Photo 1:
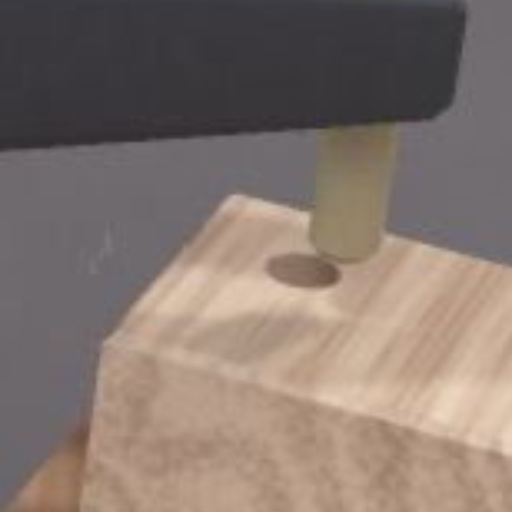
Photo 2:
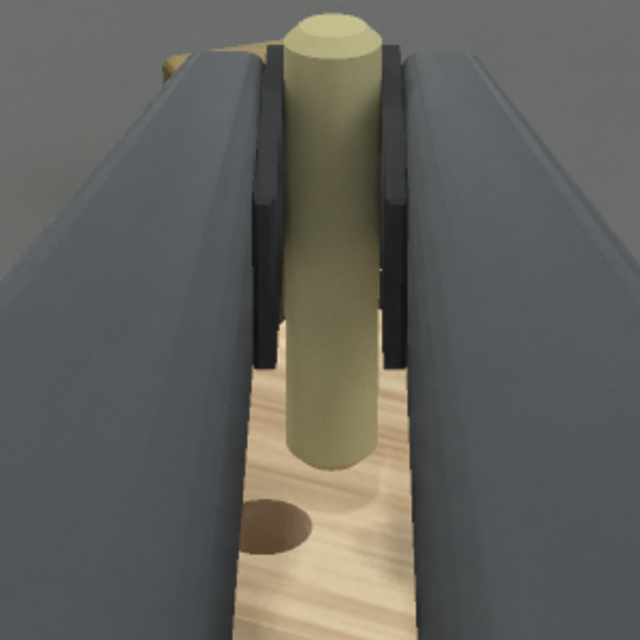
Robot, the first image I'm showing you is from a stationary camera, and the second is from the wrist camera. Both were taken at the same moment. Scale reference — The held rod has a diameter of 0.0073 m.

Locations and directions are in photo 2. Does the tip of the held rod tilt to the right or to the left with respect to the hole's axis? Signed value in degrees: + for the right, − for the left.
0
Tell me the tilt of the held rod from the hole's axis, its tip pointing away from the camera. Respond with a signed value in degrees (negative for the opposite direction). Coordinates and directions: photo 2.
0
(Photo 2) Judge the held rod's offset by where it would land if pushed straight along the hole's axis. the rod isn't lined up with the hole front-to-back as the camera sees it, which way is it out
back, away from the camera
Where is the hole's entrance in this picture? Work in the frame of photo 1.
[302, 271]
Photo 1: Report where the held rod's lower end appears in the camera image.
[342, 252]
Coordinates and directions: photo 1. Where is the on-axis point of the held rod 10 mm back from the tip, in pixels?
[356, 161]
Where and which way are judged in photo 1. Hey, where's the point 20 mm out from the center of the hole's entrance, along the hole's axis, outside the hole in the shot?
[330, 89]
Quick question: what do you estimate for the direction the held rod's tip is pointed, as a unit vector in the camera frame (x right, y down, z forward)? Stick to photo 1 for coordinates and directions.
[-0.13, 0.94, 0.31]
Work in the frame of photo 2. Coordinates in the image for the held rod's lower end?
[331, 454]
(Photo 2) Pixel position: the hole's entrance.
[263, 526]
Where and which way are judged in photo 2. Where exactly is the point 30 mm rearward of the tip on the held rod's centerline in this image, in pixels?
[332, 108]
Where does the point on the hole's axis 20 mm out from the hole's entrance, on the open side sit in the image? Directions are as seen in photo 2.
[261, 303]
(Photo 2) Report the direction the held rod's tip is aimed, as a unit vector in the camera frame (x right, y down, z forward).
[0.00, 0.93, 0.36]
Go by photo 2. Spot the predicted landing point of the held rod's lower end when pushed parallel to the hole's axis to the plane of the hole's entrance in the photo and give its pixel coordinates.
[331, 507]
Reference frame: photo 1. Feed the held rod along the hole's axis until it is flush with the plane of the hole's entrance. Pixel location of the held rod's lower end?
[335, 298]
